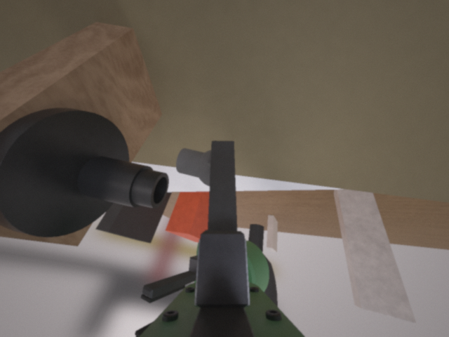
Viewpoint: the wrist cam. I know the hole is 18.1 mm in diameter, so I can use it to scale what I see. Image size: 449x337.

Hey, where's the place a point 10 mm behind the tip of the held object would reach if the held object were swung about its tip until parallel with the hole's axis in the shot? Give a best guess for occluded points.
(197, 163)
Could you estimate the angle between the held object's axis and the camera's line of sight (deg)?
69°
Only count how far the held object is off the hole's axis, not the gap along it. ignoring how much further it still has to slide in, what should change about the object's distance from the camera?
make it farther
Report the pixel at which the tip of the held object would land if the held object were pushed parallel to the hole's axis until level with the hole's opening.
(164, 156)
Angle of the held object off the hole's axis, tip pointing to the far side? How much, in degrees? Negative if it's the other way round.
2
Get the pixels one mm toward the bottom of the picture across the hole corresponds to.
1.6
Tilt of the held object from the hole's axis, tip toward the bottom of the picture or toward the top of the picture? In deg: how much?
up, 2°
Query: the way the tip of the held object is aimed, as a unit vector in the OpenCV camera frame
[-0.97, -0.23, 0.09]
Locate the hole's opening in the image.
(160, 190)
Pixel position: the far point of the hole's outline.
(166, 190)
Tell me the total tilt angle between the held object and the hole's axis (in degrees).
3°
